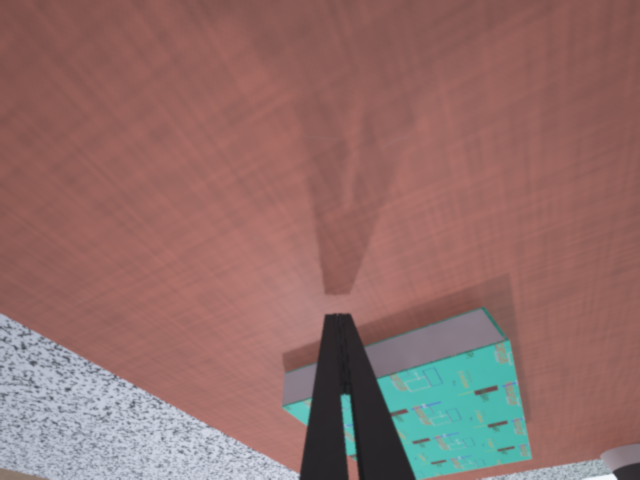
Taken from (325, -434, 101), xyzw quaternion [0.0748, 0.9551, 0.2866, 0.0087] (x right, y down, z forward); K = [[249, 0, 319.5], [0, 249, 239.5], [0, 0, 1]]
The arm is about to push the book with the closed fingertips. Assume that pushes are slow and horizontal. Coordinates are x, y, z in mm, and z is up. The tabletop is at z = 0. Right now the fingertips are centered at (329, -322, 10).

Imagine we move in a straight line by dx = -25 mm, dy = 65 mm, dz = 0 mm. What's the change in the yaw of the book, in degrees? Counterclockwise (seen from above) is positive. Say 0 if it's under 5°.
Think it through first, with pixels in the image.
The push goes from (337, 318) to (384, 375).
In the image, it goes mostly down.
The center of mass is at (423, 420).
The push's line passes through the center of mass.
Pushing down, through the center of mass, slides it with almost no turn.
Answer: 0
